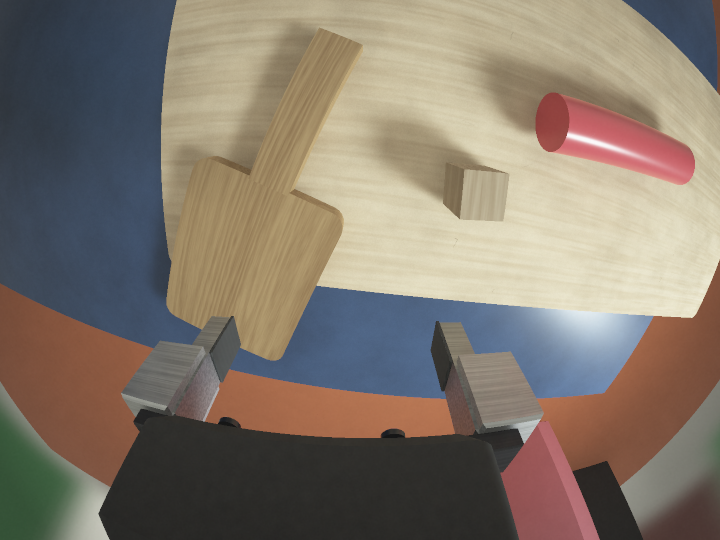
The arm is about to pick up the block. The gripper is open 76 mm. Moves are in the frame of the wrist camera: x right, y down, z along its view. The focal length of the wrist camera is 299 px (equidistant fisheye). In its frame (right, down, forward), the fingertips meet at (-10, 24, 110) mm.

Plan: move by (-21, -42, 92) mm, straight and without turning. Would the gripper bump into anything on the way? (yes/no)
yes

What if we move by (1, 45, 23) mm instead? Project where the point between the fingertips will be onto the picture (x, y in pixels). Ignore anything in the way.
(341, 413)

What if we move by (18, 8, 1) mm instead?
(381, 354)
